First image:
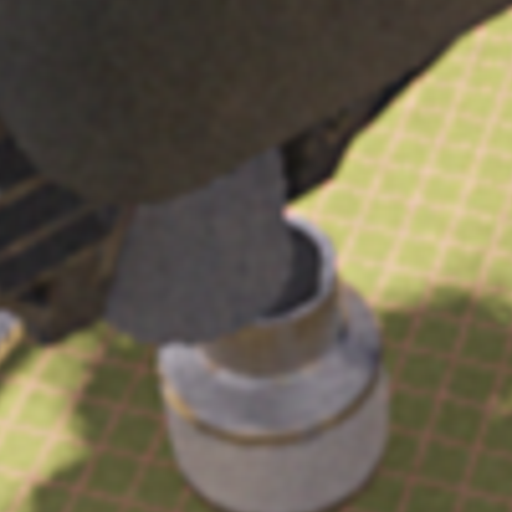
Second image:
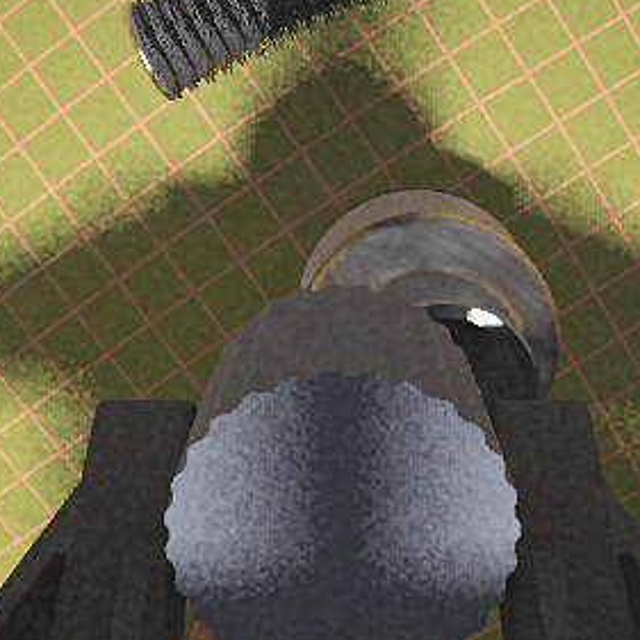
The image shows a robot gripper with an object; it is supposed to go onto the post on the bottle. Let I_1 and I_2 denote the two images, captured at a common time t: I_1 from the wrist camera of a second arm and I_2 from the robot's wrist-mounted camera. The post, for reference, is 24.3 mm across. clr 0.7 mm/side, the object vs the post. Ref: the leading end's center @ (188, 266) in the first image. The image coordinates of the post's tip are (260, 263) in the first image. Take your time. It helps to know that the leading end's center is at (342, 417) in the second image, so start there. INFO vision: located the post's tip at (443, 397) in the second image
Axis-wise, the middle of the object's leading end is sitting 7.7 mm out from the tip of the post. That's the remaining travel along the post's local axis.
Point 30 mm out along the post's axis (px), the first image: (243, 122)
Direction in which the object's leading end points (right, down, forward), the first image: [0.05, 0.74, 0.67]
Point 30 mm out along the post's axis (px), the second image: (474, 507)
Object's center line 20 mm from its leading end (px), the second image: (342, 492)
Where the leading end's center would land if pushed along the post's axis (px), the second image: (341, 394)
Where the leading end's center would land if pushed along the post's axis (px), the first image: (194, 300)
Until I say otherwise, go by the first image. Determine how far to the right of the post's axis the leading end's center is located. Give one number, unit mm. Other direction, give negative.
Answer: -11
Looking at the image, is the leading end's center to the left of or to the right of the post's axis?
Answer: Left
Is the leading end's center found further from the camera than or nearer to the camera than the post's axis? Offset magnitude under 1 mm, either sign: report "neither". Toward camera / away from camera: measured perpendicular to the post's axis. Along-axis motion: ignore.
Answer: Nearer
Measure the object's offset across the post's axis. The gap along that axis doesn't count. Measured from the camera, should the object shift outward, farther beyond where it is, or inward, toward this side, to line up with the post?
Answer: Outward
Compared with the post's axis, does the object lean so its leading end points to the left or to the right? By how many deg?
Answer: 1 degree right
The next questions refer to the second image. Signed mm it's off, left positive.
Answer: 12 mm
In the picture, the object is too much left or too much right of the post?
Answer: Too much left
